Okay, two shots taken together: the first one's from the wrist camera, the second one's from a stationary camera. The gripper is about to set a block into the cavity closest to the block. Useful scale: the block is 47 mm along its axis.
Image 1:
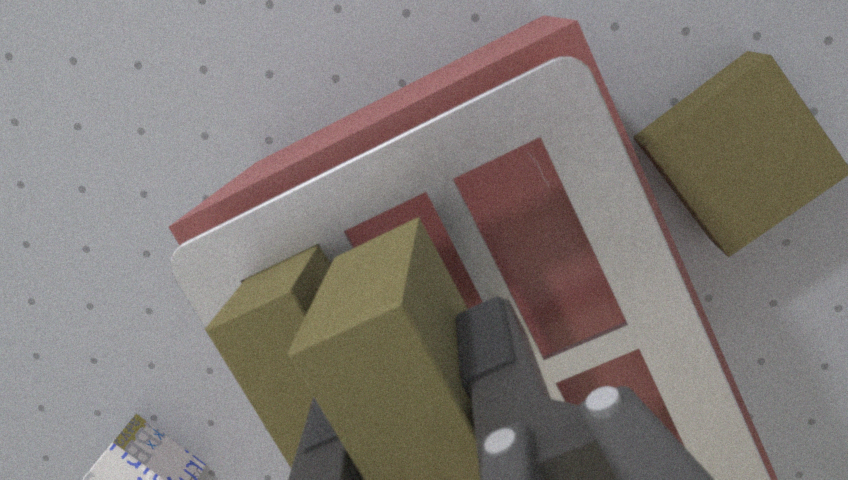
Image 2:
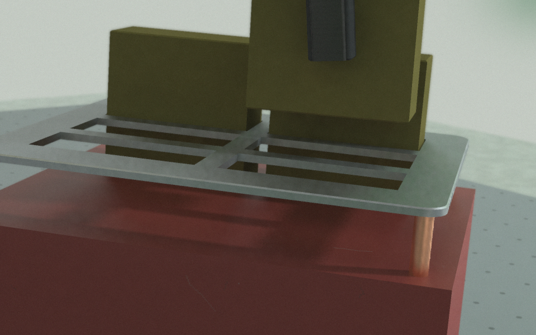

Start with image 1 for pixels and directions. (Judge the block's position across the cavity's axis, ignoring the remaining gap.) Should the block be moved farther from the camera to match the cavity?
No
